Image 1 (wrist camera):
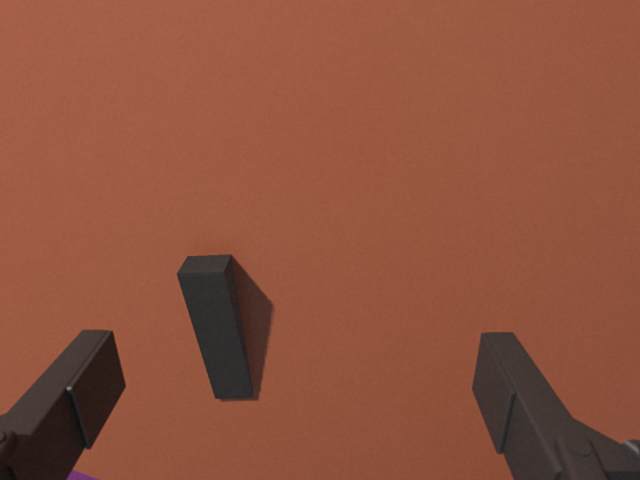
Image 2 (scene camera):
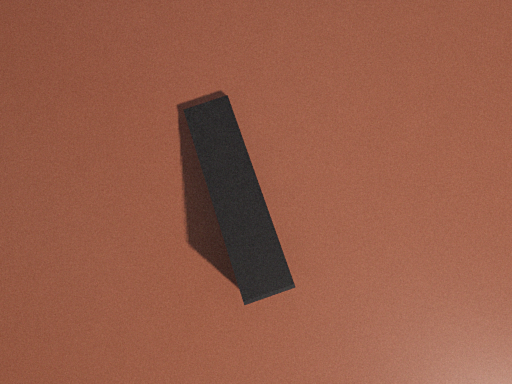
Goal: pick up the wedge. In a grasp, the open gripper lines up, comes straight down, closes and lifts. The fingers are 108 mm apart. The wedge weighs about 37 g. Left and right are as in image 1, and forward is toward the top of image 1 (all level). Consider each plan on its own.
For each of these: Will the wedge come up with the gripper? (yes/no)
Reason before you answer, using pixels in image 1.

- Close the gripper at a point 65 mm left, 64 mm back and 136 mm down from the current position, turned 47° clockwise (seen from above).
Open fingertips: [140, 240] and [271, 348]
Their height above the table: 8 mm
Way in: clear.
The fingers overlap it by 14 mm from their tips.
Width at the pads: 60 mm
Once gripped, the pads press on it head-on.
Weight: about 37 g
Center of mass: [217, 319], 16 mm horizontally from the middle of where it's gripped
The pads can hold that.
Answer: yes

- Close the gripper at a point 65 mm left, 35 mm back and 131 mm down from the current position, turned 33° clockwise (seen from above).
Open fingertips: [119, 215] and [281, 303]
Their height above the table: 13 mm
Way in: clear.
The fingers overlap it by 9 mm from their tips.
They meet a corner or a slope.
That's too steep for friction to hold.
Answer: no
